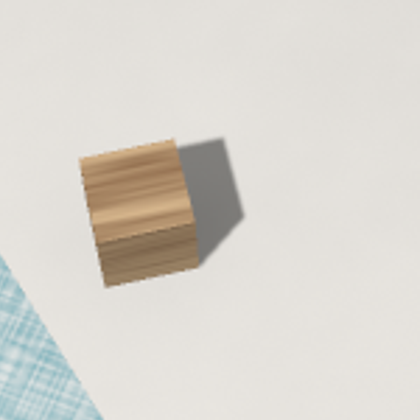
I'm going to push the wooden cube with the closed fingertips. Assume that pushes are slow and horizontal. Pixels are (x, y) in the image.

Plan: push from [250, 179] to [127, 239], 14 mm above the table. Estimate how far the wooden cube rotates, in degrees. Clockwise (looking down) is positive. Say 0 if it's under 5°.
36

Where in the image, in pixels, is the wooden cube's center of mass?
[139, 213]

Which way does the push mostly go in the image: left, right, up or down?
left
